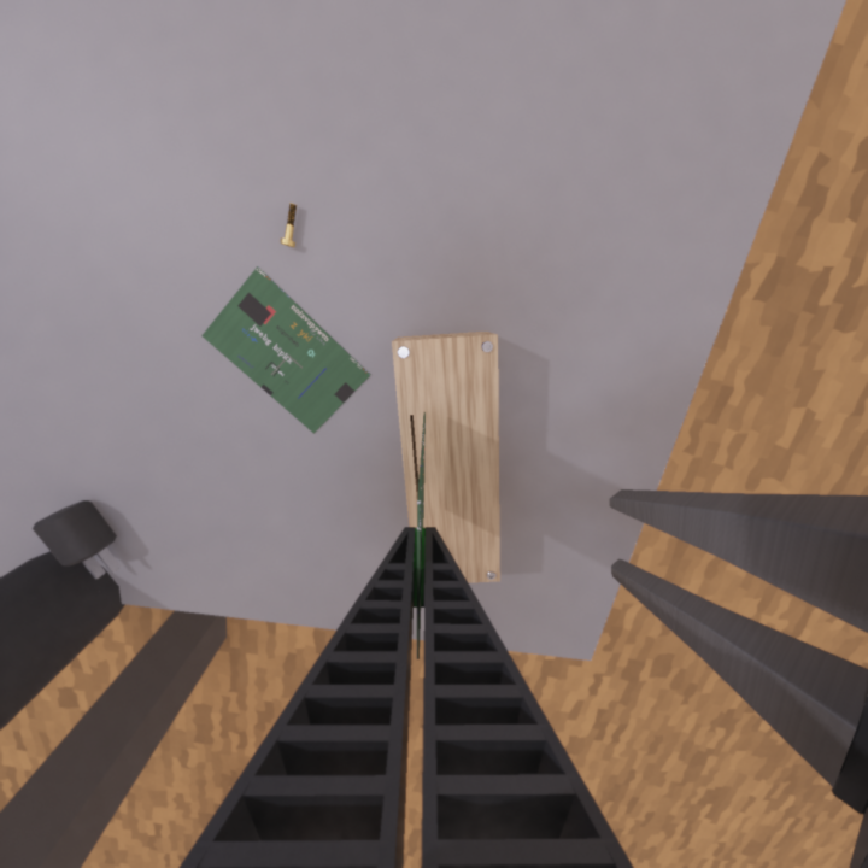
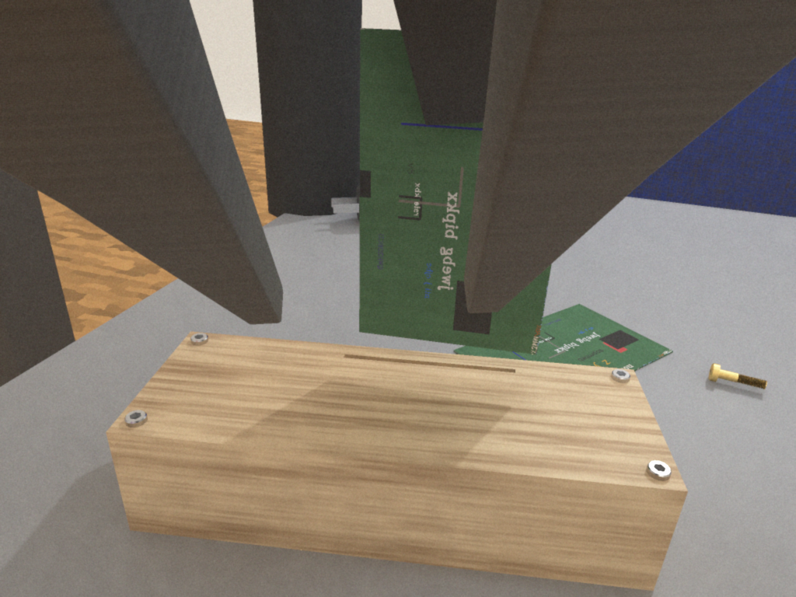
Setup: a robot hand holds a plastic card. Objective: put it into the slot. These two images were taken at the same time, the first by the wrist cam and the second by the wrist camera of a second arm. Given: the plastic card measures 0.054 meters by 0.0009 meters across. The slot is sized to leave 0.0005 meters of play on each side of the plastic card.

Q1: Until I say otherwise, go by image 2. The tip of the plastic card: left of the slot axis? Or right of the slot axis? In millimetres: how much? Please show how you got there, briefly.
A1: Tip at (446, 342), slot at (428, 363)
Gap along the axis ≈ 11.4 mm
Pushed straight in, it lands at (443, 373)
Its miss has a component of 15.5 px right
Scale that way ≈ 3.17 px/mm
Offset = 15.5 / 3.17 = 4.9 mm
Answer: 4.9 mm right
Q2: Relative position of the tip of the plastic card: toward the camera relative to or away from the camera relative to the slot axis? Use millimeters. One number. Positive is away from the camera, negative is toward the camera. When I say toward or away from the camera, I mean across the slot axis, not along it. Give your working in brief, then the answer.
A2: Image 2: tip at (446, 342), slot at (428, 363)
Image 1: tip at (424, 462), slot at (415, 463)
Let g be the gap along the axis, d the offset away from image 2's camera, and s the offset to the right in image 2
s ≈ 4.9 mm
In image 2 it looks 6.6 mm out along the axis: 0.83 g + 0.55 d - 0.01 s = 6.6
In image 1 it looks 4.3 mm across the axis (right is positive): -0.98 d - 0.18 s = 4.3
Solving: g = 11.5 mm, d = -5.3 mm
Answer: -5.3
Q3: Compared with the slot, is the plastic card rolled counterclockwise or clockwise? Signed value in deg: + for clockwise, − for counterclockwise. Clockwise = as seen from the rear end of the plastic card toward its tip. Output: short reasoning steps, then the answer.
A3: Across its tip, its midline runs from (363, 332) to (531, 353)
Matched to the slot, that would run from (362, 335) to (531, 350)
So it's rolled about 5° clockwise
Answer: 5
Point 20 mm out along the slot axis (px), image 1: (413, 479)
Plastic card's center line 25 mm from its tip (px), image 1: (423, 485)
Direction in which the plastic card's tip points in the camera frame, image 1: [-0.01, -0.29, 0.96]
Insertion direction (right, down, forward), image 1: [-0.01, -0.29, 0.96]
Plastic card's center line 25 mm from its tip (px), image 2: (452, 267)
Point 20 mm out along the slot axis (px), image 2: (432, 308)
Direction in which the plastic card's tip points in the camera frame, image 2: [-0.03, 0.89, 0.45]
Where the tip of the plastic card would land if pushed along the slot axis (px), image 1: (424, 454)
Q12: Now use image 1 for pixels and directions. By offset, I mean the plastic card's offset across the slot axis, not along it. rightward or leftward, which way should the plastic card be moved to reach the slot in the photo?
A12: leftward
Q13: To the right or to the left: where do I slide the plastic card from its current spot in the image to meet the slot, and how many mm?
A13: To the left, 4.5 mm
